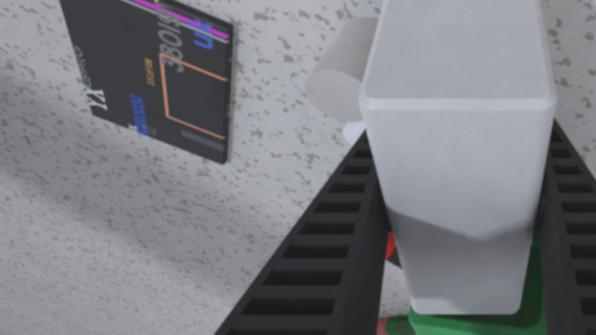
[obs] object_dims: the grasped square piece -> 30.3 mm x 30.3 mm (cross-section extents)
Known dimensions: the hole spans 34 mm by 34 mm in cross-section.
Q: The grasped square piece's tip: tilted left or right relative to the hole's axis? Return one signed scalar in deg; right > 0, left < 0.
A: -7
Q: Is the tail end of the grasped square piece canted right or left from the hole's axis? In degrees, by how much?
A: Right, 7°
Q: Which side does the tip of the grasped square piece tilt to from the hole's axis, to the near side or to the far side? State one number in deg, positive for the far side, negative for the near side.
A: 6
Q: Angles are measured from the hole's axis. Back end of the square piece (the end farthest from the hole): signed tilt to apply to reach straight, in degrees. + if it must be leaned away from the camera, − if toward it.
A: 6°
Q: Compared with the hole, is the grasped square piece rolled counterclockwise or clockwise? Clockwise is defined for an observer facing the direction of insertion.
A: Counterclockwise
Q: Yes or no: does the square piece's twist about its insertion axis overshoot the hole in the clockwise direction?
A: No
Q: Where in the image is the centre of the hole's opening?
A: x=488, y=258
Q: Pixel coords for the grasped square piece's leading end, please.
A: x=466, y=258
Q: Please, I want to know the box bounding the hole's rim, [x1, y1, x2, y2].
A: [420, 203, 547, 328]
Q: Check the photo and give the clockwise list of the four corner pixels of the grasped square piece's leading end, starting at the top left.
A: x=424, y=214, x=510, y=214, x=516, y=310, x=415, y=310
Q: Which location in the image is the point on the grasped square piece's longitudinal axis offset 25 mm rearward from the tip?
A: x=465, y=217
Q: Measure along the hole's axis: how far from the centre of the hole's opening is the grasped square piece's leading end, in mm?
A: 3.1 mm
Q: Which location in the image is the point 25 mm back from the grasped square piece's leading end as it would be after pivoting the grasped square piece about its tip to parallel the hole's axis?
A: x=451, y=212
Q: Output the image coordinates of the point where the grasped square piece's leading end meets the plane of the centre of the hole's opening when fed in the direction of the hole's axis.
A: x=468, y=263
